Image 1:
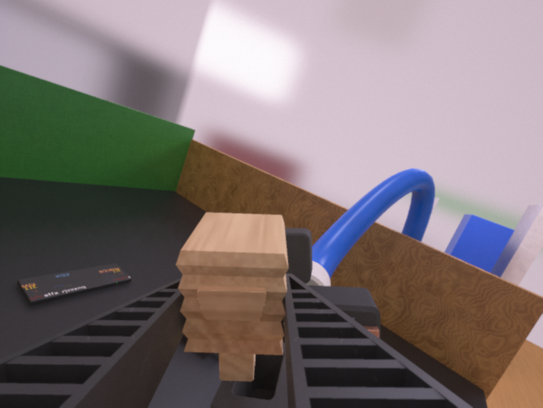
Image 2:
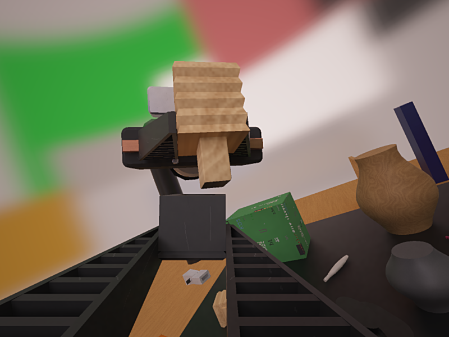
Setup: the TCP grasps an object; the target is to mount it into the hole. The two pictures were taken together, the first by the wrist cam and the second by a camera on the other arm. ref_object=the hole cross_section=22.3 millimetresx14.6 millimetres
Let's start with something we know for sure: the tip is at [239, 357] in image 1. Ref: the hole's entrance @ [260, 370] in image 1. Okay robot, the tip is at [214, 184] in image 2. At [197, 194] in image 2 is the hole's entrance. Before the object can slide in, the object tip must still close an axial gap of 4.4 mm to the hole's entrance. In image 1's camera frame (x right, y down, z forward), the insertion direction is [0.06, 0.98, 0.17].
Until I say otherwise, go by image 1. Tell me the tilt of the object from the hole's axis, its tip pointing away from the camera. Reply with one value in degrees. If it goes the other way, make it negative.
+10

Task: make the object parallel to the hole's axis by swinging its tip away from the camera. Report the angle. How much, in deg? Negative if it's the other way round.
-10

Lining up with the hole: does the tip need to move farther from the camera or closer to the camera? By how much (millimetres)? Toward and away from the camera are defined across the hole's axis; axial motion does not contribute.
closer, 3 mm

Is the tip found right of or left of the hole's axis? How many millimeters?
left, 7 mm

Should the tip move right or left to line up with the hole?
right

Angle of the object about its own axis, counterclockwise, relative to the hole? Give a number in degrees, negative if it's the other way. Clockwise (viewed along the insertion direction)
+11

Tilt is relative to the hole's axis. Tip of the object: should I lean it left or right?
Right.

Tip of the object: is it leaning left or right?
Left.
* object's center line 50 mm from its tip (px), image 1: [239, 238]
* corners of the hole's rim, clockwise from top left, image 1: [249, 348], [283, 351], [272, 399], [231, 393]
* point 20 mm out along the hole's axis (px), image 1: [256, 322]
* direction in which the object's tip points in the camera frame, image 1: [-0.03, 0.95, 0.32]
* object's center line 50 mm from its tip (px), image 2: [203, 87]
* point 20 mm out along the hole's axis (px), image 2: [198, 151]
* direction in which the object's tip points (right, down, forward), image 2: [0.12, 0.97, -0.22]
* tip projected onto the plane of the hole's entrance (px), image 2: [214, 194]
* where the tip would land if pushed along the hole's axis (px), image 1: [240, 368]
